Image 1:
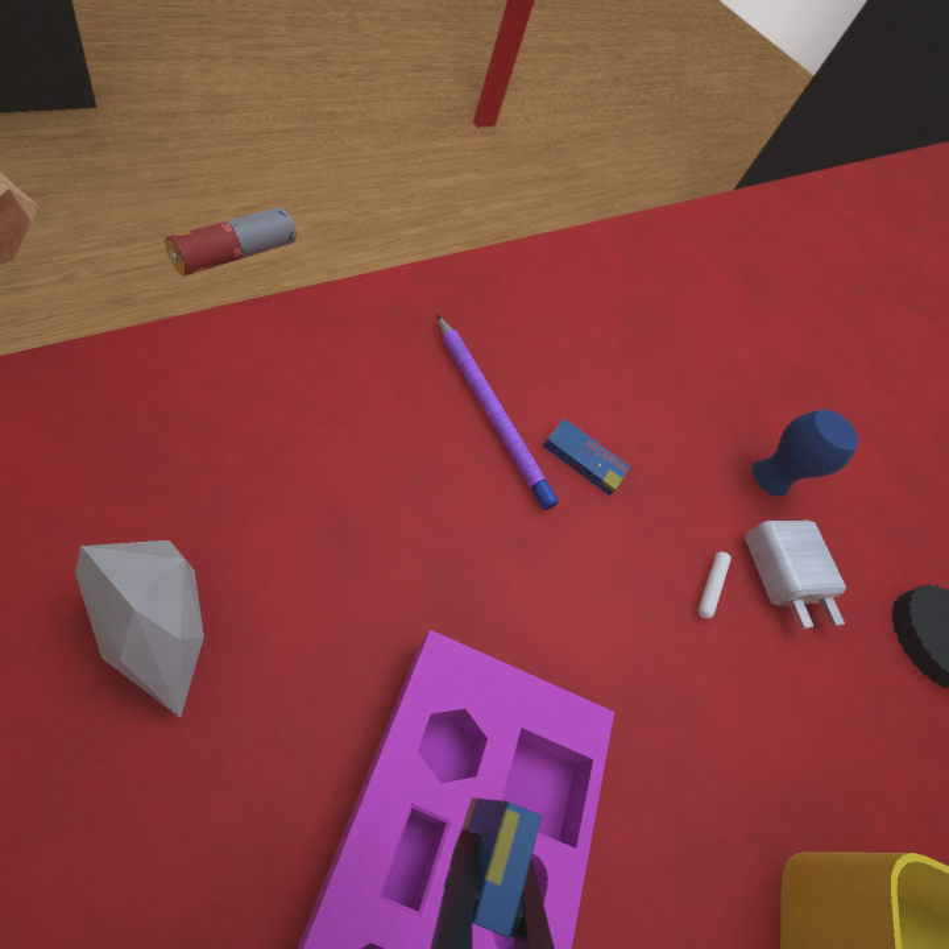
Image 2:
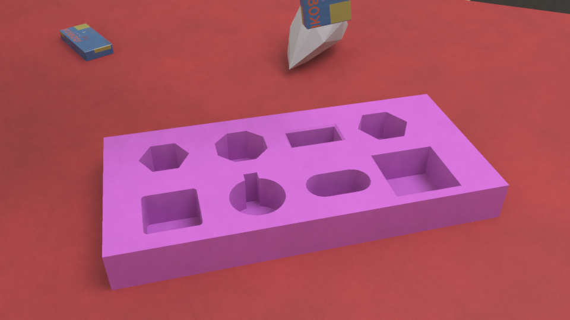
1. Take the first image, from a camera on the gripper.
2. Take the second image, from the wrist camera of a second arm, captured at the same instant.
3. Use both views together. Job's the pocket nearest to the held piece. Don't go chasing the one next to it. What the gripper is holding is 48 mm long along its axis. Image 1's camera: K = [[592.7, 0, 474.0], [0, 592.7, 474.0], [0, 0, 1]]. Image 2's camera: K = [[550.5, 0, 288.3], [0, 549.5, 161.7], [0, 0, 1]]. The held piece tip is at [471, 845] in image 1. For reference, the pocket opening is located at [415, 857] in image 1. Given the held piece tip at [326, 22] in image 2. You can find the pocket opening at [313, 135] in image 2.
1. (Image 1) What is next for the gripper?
Tilt the held piece's tail end 7.2° right and 4.3° up in the image, pivoting on its tip. Move the held piece 3 mm down in the image. Then slide it straight in.
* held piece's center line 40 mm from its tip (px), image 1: [501, 862]
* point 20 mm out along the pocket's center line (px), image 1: [428, 858]
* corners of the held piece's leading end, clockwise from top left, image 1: [471, 797], [497, 808], [470, 897], [443, 885]
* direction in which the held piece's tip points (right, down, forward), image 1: [-0.16, 0.46, 0.87]
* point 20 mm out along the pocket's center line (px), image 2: [315, 102]
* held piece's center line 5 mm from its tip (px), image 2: [325, 11]
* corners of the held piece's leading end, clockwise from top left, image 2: [302, 24], [346, 15], [351, 20], [307, 29]
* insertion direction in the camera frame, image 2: [0.00, 0.79, 0.61]
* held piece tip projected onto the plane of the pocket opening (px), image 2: [321, 134]
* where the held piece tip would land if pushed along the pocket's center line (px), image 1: [421, 846]
